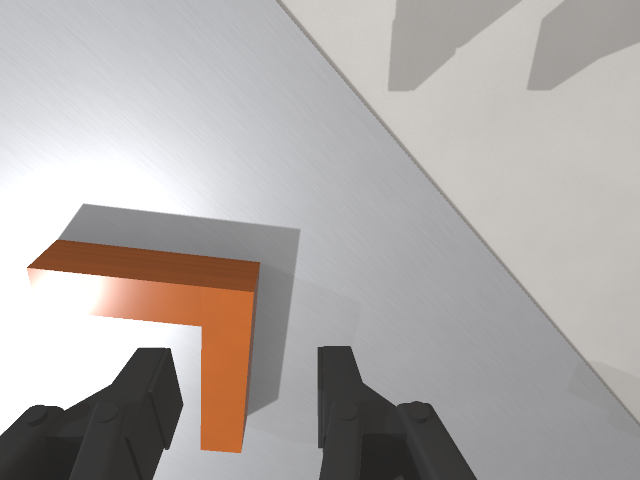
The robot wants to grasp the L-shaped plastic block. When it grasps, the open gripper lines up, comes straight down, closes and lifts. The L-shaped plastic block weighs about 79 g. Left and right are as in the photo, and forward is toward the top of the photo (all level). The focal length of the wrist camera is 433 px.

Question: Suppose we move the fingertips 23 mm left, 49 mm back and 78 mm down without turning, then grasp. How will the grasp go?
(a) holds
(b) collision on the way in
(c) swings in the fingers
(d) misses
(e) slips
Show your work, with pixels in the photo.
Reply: Open fingertips: (190, 327) and (269, 327)
Their height above the table: 7 mm
Way in: clear.
The fingers overlap it by 16 mm from their tips.
Width at the pads: 24 mm
Once gripped, the pads press on it head-on.
Weight: about 79 g
Center of mass: (191, 333), 17 mm horizontally from the middle of where it's gripped
The pads can hold that.
Answer: a

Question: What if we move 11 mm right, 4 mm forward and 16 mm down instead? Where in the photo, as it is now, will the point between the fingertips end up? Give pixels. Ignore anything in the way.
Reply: (290, 325)

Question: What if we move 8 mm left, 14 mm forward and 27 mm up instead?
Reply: (184, 431)
